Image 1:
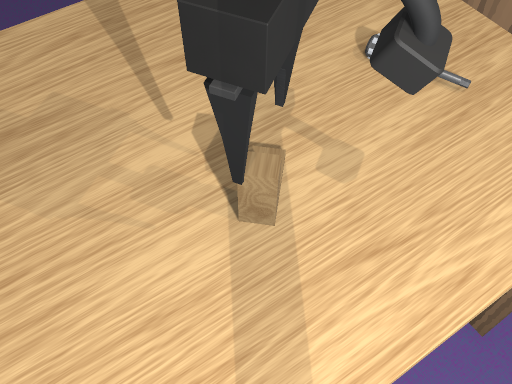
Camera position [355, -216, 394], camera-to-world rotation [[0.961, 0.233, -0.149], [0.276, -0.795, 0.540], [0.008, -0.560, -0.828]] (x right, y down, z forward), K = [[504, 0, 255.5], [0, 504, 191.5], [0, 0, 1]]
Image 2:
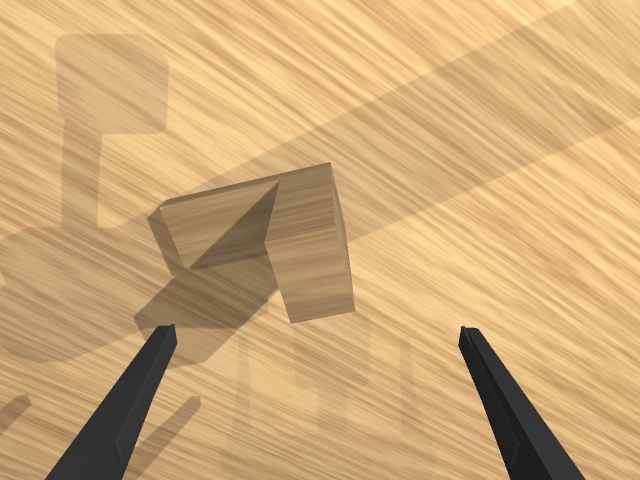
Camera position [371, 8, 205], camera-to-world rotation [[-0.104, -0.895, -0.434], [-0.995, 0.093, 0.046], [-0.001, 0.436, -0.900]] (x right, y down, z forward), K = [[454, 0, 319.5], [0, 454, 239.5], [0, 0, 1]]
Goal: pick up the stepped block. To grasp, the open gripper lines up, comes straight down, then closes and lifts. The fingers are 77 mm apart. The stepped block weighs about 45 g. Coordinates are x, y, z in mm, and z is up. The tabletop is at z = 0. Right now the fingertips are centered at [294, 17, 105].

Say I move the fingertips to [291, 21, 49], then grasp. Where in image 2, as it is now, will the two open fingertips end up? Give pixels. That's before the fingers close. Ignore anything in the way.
[209, 250] and [408, 252]

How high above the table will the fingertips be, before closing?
49 mm

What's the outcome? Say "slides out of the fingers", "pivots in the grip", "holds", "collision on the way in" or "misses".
holds
